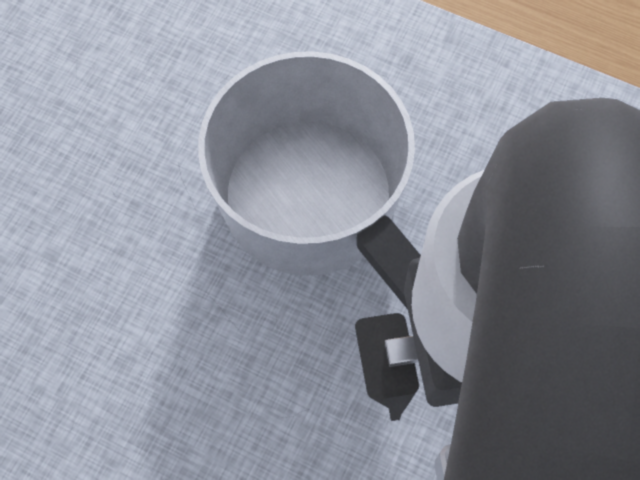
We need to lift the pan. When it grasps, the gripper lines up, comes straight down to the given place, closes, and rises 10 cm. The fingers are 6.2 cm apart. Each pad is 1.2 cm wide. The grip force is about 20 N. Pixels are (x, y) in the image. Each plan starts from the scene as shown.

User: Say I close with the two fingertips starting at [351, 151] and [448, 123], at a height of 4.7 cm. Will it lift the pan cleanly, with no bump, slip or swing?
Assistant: Yes.

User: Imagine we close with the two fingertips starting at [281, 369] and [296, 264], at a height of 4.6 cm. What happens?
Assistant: A finger hits the pan on the way in.

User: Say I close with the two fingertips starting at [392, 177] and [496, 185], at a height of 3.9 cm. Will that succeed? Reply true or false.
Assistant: true

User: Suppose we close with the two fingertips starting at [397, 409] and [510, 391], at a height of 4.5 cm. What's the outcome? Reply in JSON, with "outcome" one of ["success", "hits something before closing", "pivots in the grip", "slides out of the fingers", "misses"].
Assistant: {"outcome": "slides out of the fingers"}

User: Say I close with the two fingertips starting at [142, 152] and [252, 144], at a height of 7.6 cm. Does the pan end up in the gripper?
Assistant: No

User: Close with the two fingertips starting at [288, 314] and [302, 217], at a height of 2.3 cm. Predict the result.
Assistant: It's held firmly, and lifts cleanly.

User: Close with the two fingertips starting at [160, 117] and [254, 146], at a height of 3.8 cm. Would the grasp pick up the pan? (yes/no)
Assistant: yes

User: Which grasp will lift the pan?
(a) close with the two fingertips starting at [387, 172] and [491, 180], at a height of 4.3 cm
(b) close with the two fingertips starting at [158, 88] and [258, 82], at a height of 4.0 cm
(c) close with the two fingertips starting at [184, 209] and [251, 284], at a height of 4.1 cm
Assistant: (a)
